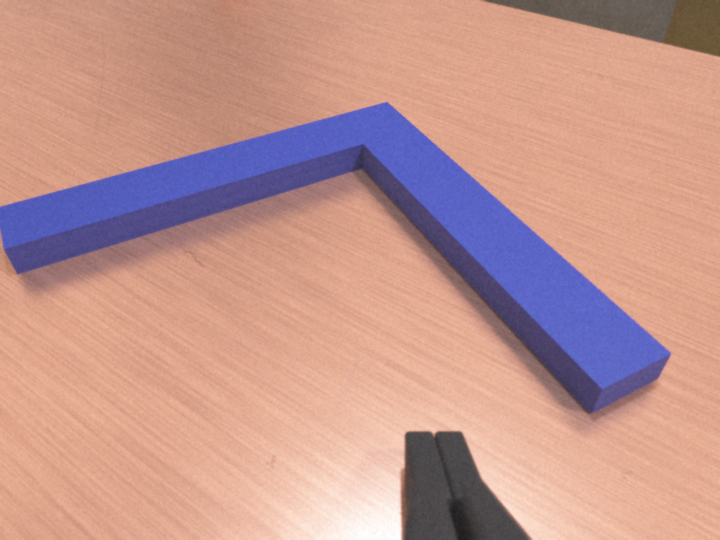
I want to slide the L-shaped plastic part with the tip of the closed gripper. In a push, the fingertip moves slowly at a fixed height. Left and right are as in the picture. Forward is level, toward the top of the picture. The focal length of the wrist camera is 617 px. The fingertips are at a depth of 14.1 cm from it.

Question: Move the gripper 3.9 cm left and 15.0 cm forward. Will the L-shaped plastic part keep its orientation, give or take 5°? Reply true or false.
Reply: true

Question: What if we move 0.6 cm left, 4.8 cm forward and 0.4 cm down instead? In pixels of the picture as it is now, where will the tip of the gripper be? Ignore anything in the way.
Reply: (398, 315)
